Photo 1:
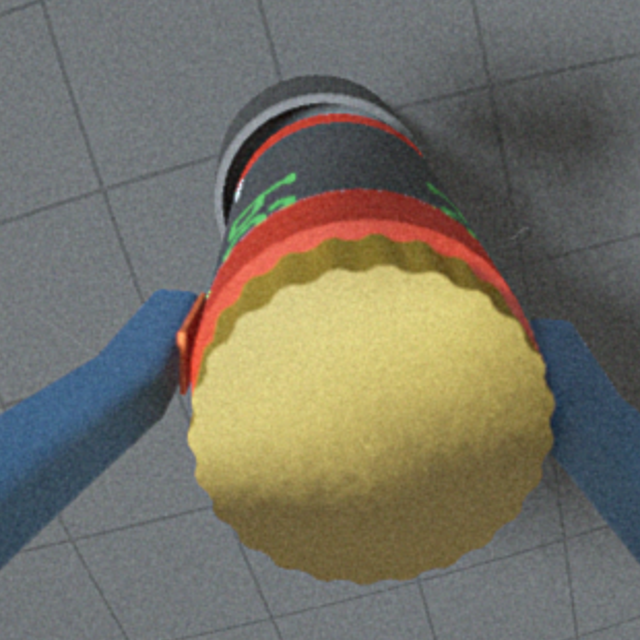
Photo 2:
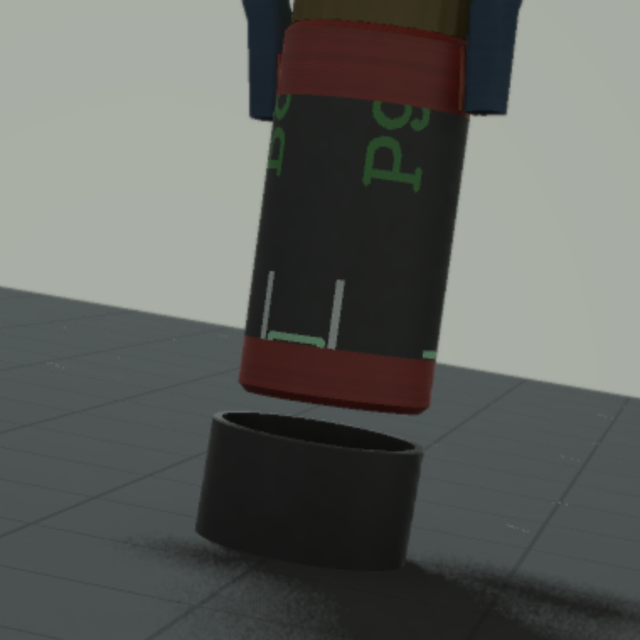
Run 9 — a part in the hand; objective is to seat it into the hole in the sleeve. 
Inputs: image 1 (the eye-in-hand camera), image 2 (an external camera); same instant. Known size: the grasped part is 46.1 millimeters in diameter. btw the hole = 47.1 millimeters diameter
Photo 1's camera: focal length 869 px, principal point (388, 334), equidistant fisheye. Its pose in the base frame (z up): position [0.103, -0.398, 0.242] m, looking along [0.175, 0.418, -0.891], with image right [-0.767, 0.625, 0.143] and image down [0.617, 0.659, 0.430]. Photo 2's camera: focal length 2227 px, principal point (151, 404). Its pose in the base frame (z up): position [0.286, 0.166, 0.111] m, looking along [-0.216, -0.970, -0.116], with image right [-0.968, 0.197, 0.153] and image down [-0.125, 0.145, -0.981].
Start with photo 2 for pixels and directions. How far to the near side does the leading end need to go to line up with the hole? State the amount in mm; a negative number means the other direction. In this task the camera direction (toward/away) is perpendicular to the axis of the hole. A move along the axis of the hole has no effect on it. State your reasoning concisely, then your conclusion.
Photo 2: leading end at (332, 402), hole at (318, 431)
Photo 1: leading end at (337, 213), hole at (323, 202)
Let g be the gap along the axis, d the offset away from photo 2's camera, and s the offset to the right in photo 2
s ≈ 2.2 mm
In photo 2 it looks 7.4 mm out along the axis: 0.99 g + 0.12 d = 7.4
In photo 1 it looks 3.2 mm out along the axis: 0.3 g - 0.94 d - 0.17 s = 3.2
Solving: g = 7.6 mm, d = -1.4 mm
Final answer: -1.4
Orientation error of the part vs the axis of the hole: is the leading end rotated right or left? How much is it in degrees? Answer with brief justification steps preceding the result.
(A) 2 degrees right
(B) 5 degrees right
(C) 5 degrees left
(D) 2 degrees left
Leading end at (332, 402)
50 mm back along its center line: (360, 194)
If it were straight, that would be at (366, 194)
The difference has a component of 5.9 px left
At about 4.23 px/mm, that's 5.9 / 4.23 = 1.4 mm
Its tail end leans asin(1.4 / 50) = 2° that way, so its leading end points right
Final answer: A
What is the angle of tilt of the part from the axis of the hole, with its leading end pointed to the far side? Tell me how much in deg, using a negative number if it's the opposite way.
-3
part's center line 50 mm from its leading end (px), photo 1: (349, 292)
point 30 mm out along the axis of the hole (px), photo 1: (334, 245)
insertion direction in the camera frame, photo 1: [-0.14, -0.43, 0.89]
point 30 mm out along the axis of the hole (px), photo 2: (338, 308)
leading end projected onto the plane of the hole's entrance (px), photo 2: (327, 433)
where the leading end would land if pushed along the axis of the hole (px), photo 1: (334, 203)
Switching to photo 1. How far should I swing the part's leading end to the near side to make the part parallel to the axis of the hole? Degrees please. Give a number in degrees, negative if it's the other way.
+3
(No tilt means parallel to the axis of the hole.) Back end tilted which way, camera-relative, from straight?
Toward the camera.
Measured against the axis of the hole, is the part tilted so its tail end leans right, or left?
left
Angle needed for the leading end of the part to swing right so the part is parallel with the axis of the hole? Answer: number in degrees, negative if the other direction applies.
-2
